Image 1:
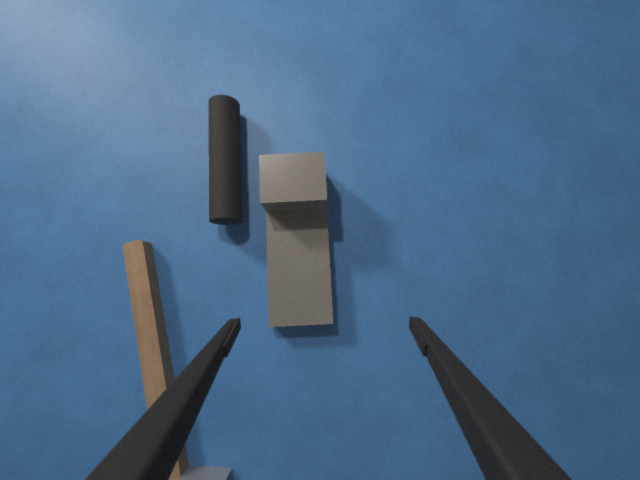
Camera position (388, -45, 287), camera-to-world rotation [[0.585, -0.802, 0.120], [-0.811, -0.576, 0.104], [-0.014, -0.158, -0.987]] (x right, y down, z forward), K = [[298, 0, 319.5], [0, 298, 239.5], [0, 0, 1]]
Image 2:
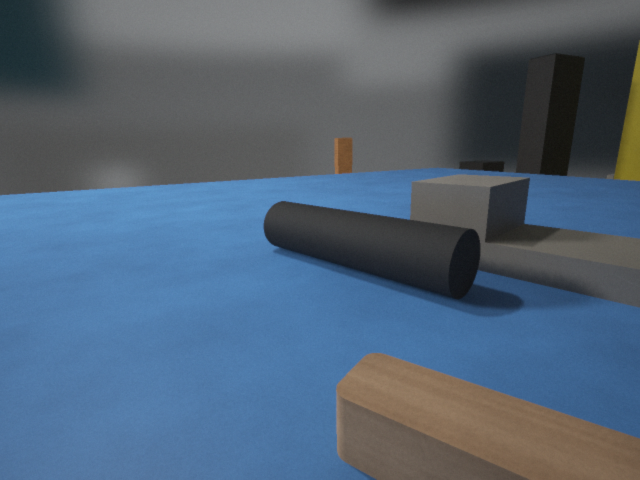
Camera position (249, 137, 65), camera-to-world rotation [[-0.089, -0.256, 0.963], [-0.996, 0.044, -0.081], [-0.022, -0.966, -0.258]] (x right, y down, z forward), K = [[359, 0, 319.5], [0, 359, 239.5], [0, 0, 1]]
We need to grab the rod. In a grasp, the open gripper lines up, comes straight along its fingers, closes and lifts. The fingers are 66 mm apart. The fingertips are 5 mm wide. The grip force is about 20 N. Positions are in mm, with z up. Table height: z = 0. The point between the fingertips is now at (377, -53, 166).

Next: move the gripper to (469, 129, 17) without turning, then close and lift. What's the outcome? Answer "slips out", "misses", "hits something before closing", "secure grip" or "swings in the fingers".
secure grip
